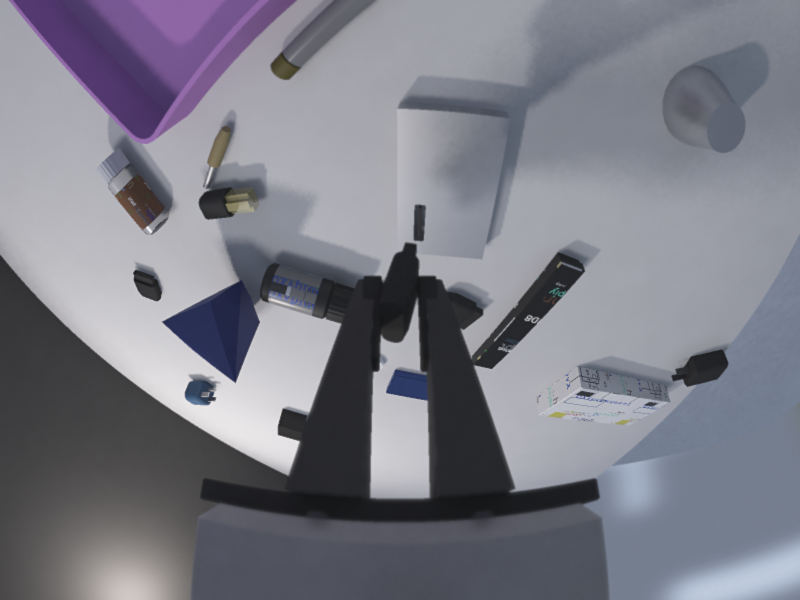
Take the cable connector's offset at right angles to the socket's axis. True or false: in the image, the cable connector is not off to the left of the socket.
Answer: False
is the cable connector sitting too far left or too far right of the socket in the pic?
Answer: too far left
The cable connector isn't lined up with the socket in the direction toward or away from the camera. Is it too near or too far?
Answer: Too near
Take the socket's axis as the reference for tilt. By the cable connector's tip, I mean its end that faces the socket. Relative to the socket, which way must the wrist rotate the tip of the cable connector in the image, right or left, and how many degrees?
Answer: Left, 7 degrees
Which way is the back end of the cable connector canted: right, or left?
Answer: It's canted left.
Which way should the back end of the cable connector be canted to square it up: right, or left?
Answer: It should be canted right.
